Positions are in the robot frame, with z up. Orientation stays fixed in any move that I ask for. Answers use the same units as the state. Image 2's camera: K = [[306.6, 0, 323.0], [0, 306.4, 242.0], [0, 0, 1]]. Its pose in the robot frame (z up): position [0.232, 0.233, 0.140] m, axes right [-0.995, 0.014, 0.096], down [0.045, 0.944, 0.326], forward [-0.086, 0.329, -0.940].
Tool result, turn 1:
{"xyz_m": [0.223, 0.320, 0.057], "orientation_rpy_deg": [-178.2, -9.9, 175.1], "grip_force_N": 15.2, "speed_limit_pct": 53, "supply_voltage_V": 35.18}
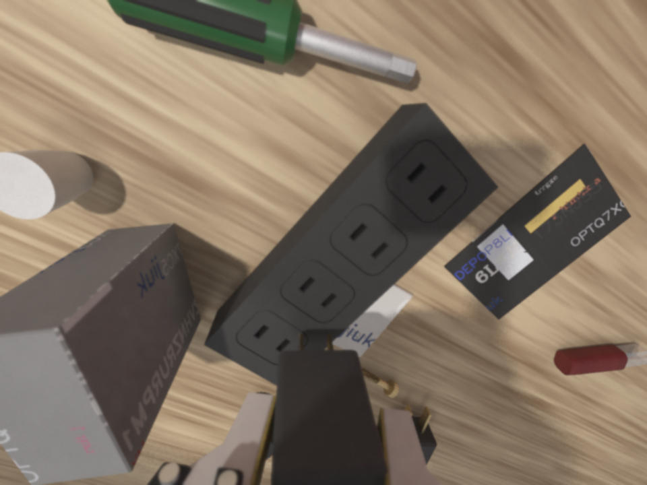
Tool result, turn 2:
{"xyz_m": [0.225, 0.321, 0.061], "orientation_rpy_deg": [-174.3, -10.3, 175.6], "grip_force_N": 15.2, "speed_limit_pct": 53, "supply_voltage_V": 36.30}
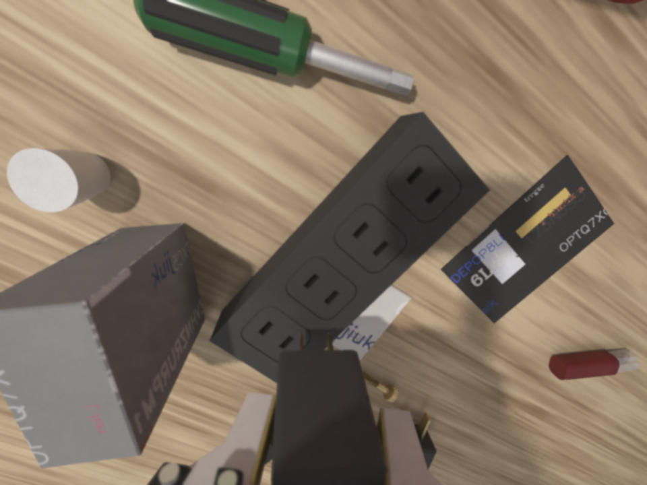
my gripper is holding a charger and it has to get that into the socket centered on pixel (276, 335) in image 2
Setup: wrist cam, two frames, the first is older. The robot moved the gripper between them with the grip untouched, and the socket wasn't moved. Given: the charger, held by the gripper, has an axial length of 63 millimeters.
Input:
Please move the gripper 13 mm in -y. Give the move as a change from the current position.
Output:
[0.000, -0.013, 0.000]
